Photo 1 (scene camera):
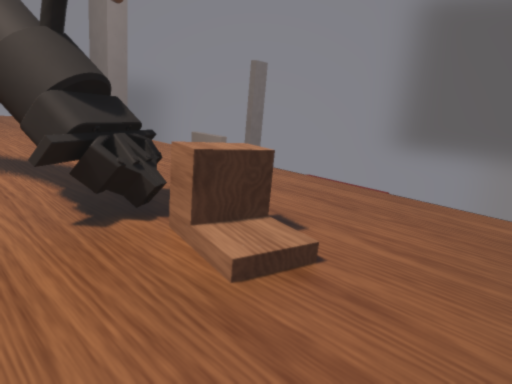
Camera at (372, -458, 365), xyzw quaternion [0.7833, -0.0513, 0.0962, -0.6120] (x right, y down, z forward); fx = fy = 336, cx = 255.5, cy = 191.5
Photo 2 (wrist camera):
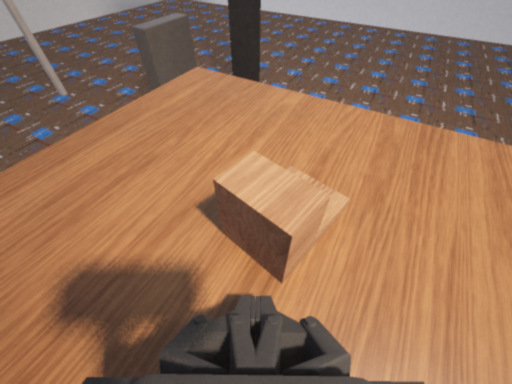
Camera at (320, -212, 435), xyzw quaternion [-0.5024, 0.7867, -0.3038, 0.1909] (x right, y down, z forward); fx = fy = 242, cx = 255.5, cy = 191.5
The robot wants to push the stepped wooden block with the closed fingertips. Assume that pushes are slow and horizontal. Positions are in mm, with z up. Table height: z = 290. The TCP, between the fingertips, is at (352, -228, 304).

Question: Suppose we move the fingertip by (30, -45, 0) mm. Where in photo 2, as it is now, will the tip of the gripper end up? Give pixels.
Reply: (300, 236)

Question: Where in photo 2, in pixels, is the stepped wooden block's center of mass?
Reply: (276, 213)

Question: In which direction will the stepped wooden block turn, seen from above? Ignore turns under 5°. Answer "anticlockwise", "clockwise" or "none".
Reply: anticlockwise

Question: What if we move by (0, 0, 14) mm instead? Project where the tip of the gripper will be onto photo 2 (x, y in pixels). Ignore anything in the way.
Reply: (255, 307)

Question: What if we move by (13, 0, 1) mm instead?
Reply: (245, 291)

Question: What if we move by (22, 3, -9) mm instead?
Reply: (234, 285)

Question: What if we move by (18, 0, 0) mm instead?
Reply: (241, 282)

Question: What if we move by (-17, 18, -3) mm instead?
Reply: (235, 374)

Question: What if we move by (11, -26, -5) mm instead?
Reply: (289, 278)
